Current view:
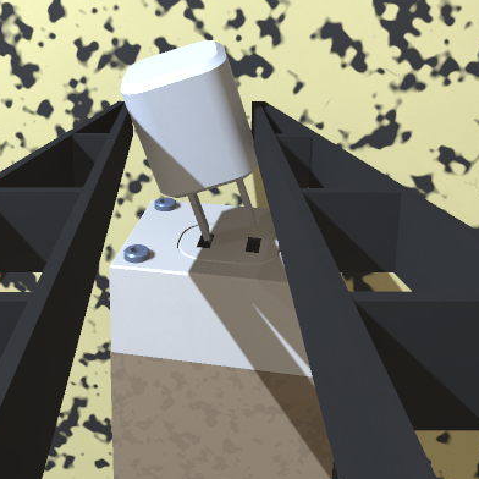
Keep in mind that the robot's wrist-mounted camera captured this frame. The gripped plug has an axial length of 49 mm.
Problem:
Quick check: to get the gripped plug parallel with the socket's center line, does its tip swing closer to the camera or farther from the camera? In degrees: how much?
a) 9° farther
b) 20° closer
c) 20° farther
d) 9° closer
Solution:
d

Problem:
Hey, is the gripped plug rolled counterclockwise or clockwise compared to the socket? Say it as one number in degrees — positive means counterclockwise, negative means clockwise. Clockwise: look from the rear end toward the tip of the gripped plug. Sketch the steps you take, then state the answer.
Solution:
Across its tip, its midline runs from x=204, y=235 to x=255, y=220
Matched to the socket, that would run from x=204, y=232 to x=256, y=223
So it's rolled about 11° counterclockwise
=> +11

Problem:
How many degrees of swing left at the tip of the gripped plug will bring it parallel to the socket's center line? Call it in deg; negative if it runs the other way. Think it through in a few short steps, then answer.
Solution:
Tip at x=230, y=227
30 mm back along its center line: x=195, y=129
If it were straight, that would be at x=232, y=118
The difference has a component of 36.5 px left
At about 4.0 px/mm, that's 36.5 / 4.0 = 9.1 mm
Its rear end leans asin(9.1 / 30) = 18° that way, so its tip points right
=> +18
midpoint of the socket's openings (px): x=229, y=242
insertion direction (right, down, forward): [-0.01, 0.97, 0.22]
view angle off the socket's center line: 63°
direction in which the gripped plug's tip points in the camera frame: [0.30, 0.89, 0.34]
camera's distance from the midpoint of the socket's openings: 17.2 cm
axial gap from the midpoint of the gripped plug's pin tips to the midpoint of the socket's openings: 3.8 mm
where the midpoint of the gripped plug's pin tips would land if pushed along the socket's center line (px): x=229, y=241
